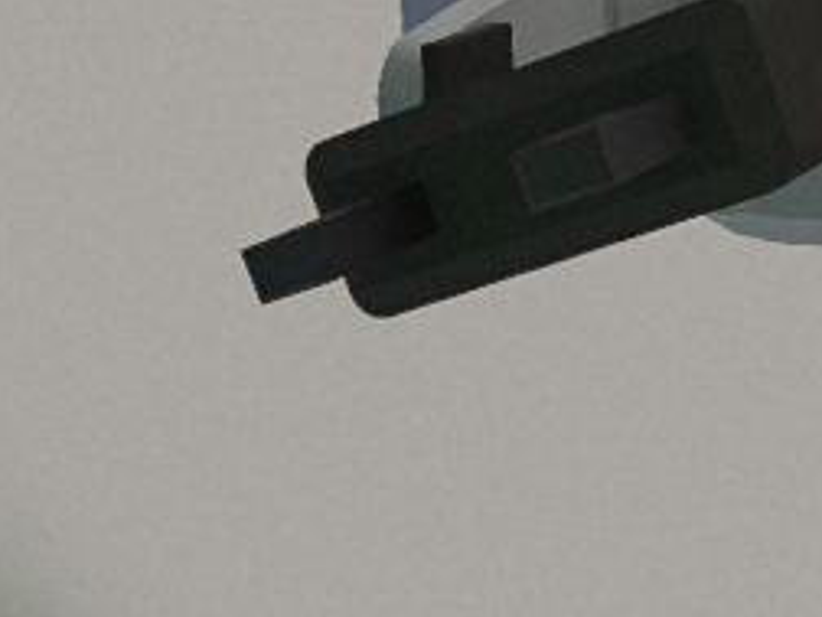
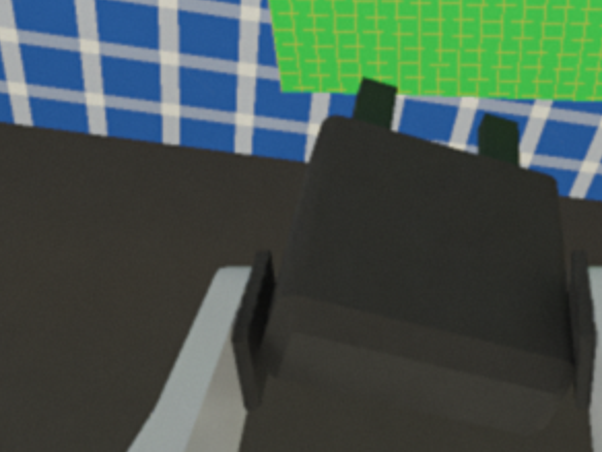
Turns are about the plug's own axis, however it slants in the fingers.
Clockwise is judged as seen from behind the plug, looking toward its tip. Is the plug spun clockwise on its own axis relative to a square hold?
yes
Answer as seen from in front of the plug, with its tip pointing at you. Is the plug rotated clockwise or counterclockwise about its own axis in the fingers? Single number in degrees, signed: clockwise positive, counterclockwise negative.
-19
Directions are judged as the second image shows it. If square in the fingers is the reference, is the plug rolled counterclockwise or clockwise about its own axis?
clockwise
